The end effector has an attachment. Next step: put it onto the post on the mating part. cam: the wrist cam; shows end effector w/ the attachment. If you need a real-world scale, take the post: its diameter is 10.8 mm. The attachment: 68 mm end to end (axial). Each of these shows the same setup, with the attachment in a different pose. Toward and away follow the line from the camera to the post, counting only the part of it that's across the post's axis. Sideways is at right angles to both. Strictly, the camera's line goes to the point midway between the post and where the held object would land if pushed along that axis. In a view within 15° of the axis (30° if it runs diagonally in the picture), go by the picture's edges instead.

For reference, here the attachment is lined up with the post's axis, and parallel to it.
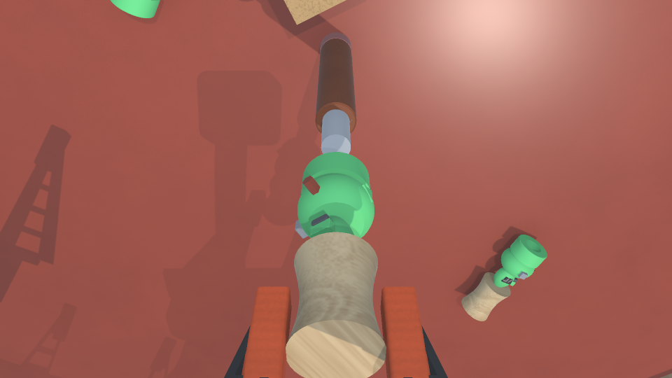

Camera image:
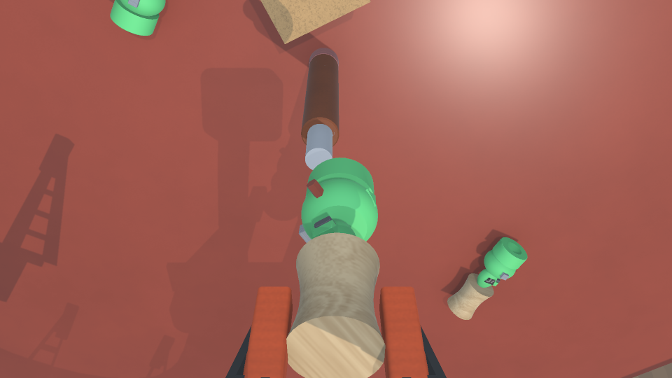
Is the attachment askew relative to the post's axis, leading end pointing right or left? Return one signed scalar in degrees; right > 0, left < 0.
2
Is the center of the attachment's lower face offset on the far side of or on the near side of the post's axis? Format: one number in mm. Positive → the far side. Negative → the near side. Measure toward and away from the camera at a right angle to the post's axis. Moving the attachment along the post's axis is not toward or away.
-10.2
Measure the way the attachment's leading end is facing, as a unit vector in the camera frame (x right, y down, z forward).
[0.03, -0.53, 0.85]

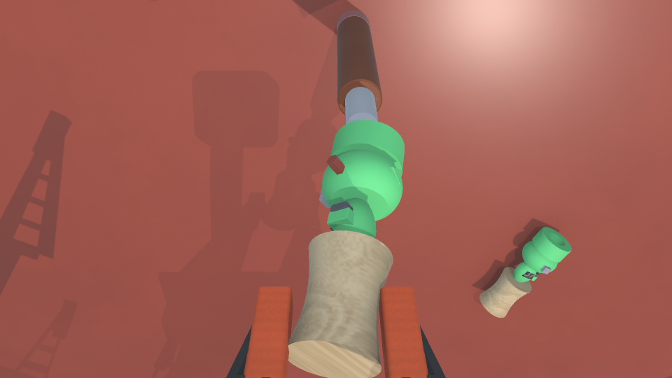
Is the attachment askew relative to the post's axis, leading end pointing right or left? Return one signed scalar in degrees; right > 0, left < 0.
11
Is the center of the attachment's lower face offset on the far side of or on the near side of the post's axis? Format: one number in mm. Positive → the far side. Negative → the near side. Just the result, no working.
-0.6
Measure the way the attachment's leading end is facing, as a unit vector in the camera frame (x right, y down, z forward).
[0.16, -0.76, 0.63]

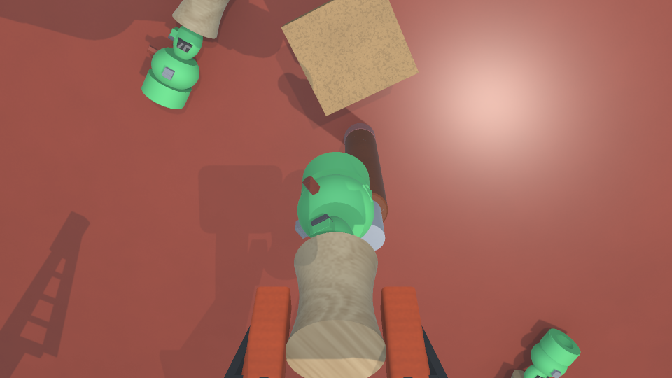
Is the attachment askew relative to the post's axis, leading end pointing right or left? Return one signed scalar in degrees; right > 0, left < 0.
0
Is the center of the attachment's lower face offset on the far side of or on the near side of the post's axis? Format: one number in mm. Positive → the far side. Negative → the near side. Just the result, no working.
-23.9
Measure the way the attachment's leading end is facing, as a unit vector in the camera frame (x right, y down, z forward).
[0.00, -0.57, 0.82]

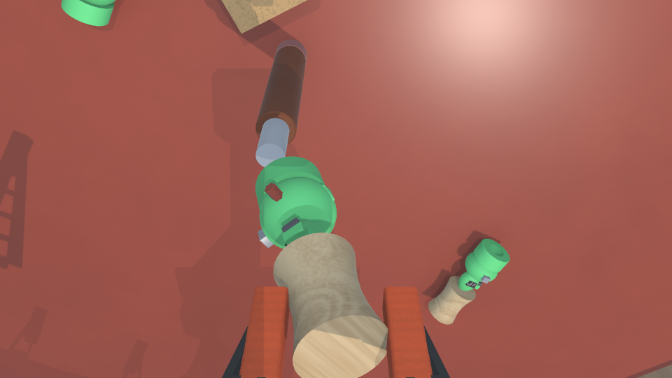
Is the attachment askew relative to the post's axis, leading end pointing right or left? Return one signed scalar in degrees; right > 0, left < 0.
-14
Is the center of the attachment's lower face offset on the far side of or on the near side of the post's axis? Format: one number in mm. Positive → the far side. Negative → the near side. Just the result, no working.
-4.8
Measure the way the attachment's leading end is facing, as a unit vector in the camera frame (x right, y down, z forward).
[-0.25, -0.54, 0.81]

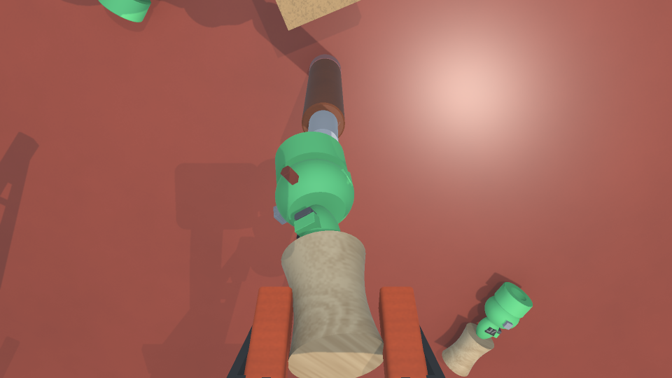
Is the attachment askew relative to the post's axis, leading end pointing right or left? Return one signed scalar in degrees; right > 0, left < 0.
-8
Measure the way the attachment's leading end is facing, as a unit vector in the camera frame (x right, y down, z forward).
[-0.13, -0.70, 0.71]

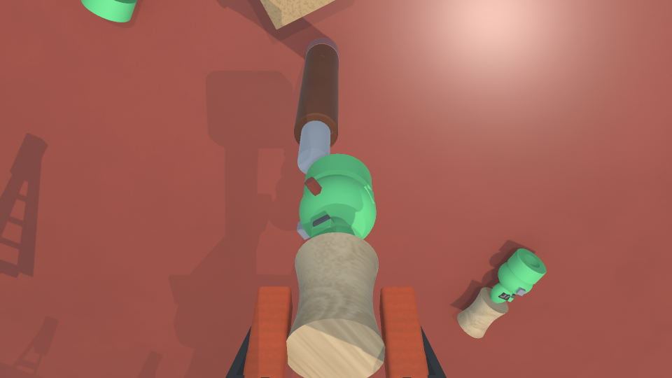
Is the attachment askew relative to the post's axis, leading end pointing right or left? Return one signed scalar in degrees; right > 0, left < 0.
0
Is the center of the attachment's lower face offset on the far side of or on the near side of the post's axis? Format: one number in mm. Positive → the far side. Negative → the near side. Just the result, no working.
3.2
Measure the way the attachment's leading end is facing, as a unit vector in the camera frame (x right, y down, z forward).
[0.01, -0.56, 0.83]

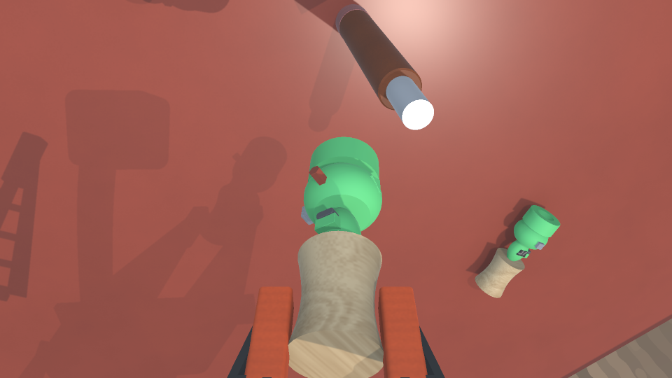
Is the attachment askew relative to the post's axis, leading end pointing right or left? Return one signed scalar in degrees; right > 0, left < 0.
15
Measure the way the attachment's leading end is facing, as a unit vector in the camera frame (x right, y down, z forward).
[0.04, -0.66, 0.75]
